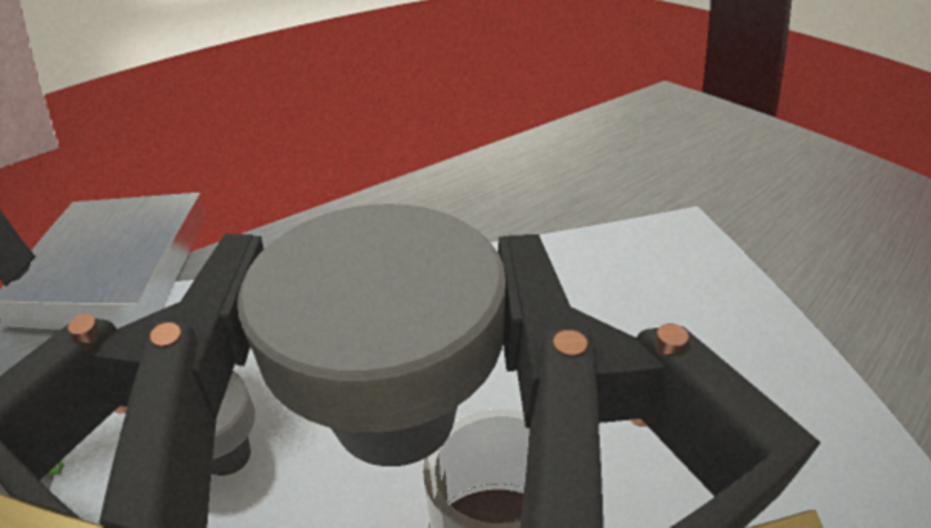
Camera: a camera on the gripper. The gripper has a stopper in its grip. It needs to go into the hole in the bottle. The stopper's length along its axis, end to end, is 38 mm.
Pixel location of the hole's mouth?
(501, 466)
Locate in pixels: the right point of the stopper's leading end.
(454, 413)
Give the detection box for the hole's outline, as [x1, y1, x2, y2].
[434, 416, 567, 523]
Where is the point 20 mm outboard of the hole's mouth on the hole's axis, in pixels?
(503, 417)
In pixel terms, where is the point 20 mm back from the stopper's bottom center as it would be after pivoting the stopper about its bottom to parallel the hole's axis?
(382, 349)
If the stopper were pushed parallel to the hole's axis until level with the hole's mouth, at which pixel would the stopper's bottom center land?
(405, 479)
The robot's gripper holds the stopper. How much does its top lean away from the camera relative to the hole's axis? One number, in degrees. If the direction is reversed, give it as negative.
-1
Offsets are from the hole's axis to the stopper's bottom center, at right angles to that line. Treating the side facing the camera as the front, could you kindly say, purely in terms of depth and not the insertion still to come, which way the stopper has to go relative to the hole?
Toward the back
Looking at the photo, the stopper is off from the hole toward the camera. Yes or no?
Yes
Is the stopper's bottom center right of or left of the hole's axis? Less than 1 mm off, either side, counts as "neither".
Left
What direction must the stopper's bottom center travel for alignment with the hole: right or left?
Right
